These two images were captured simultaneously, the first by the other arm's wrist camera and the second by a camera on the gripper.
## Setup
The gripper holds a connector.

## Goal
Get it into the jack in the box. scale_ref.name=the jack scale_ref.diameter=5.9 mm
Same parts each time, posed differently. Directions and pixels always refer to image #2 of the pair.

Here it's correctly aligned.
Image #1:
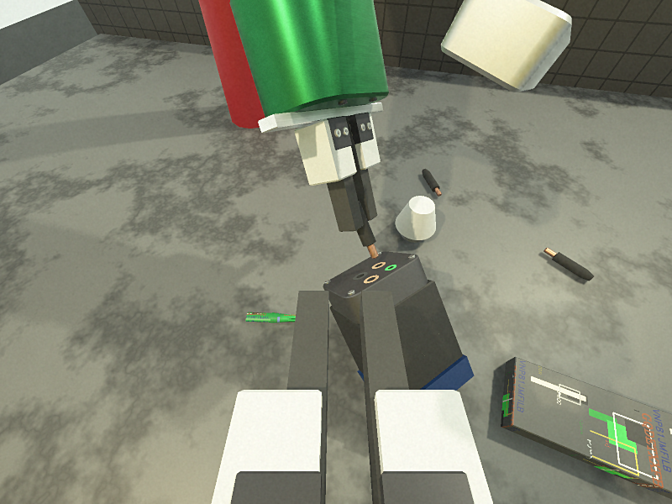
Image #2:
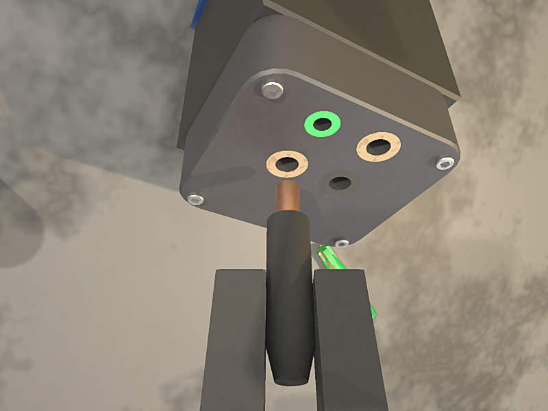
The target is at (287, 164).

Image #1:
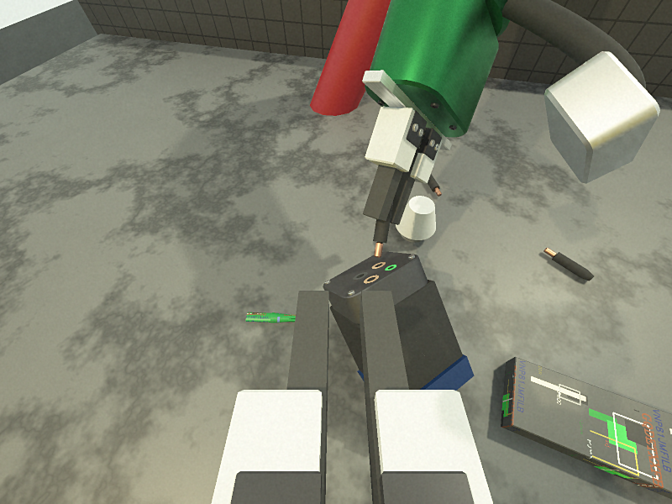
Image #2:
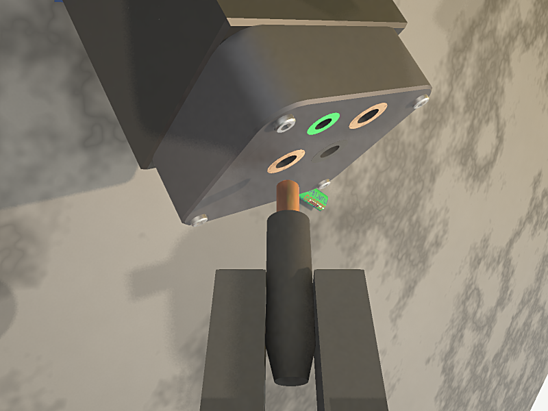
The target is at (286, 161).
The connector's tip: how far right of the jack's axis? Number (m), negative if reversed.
-0.0024

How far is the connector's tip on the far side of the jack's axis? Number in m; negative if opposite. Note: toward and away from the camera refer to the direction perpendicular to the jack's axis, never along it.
-0.0005

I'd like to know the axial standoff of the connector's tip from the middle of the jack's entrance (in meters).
0.0054 m

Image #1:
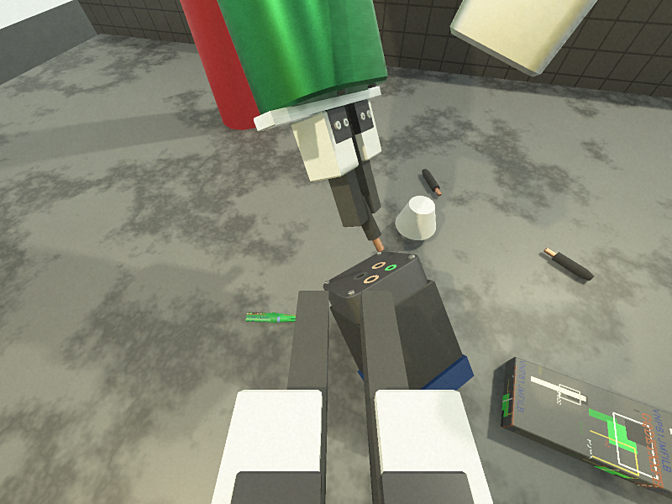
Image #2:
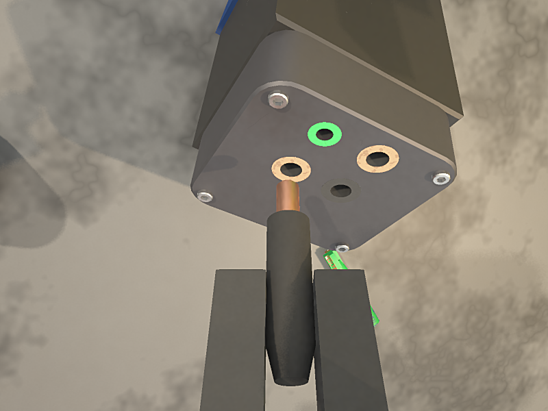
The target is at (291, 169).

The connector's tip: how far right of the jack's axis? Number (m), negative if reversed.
-0.0006

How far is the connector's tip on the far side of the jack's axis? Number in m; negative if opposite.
-0.0066

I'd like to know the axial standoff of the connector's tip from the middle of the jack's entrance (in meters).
0.0103 m

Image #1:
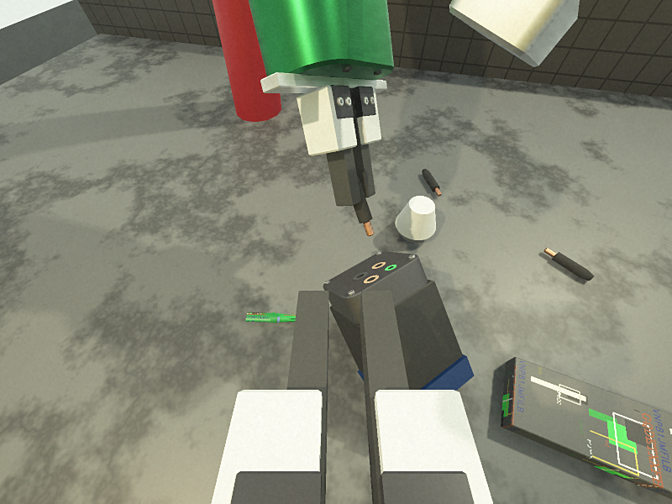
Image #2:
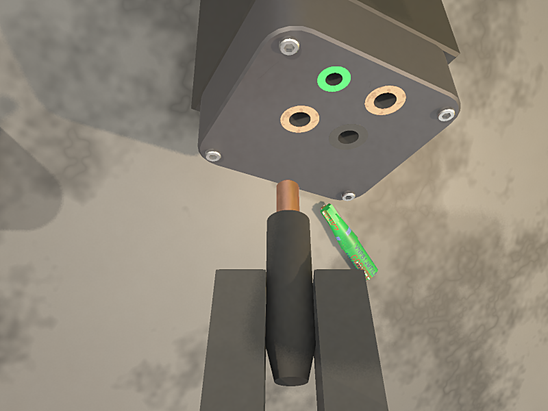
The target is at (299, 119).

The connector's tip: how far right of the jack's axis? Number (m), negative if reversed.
-0.0043

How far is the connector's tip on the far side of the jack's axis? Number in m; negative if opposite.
-0.0011

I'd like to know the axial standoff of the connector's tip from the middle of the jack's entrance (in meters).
0.0219 m
